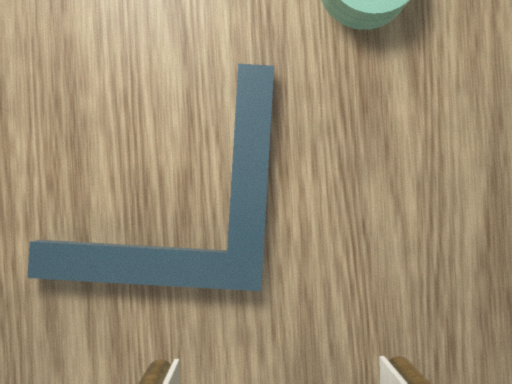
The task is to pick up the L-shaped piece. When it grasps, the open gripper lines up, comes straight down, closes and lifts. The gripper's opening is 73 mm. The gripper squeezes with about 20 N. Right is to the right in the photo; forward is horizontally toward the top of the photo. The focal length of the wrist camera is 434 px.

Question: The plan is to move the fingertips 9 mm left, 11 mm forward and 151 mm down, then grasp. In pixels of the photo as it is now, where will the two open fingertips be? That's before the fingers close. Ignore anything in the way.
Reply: (201, 274) and (303, 273)

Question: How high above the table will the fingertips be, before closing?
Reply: 5 mm

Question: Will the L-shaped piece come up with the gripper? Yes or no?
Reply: No

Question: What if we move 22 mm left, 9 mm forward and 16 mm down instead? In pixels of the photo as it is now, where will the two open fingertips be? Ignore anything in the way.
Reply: (130, 337) and (312, 334)
